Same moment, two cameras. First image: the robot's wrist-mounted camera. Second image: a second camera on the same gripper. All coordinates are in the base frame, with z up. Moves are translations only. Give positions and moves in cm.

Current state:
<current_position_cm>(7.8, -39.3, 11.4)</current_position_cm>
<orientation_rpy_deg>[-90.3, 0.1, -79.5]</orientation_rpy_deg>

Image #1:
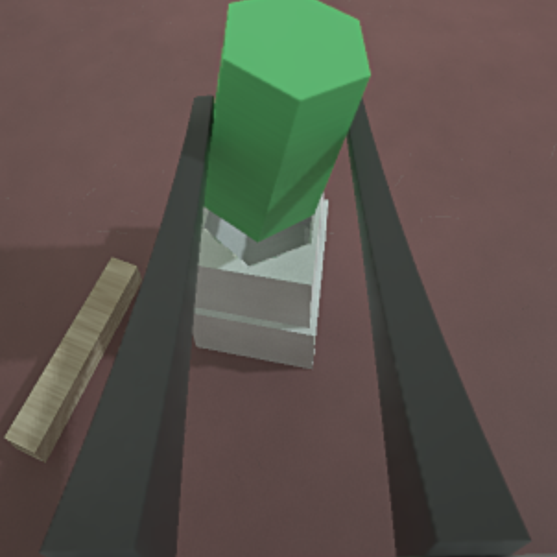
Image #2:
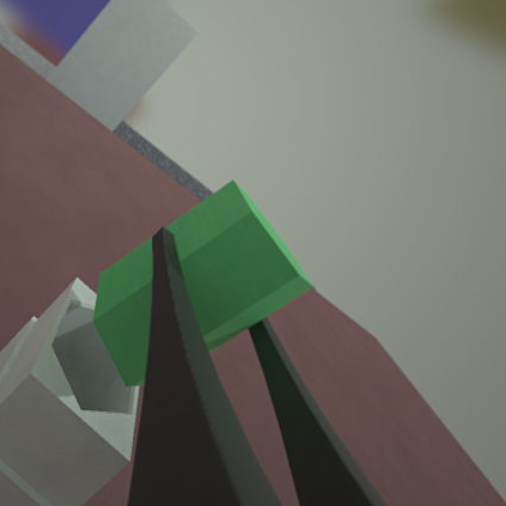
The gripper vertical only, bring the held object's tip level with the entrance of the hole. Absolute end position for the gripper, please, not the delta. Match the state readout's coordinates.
(7.8, -39.3, 9.6)
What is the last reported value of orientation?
[-90.3, 0.1, -79.5]
